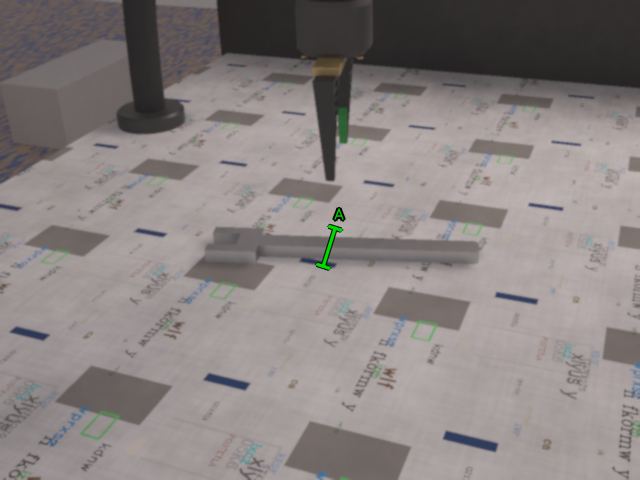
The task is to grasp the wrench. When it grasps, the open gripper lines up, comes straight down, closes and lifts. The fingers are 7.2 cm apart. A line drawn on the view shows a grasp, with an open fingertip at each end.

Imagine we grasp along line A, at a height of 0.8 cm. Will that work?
Yes.

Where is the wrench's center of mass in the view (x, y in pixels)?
(329, 247)
